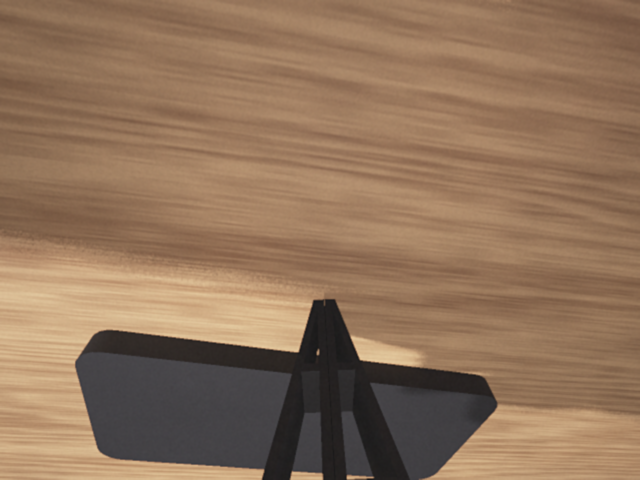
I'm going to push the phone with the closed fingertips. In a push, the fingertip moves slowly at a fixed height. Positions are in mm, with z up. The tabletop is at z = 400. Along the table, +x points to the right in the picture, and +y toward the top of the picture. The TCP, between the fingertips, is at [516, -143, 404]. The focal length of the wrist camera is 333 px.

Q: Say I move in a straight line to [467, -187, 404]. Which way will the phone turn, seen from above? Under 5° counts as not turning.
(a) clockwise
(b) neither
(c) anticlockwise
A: c

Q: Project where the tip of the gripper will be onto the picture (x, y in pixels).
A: [202, 397]

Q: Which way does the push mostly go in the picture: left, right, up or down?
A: left

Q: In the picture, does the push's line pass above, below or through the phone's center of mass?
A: Above it
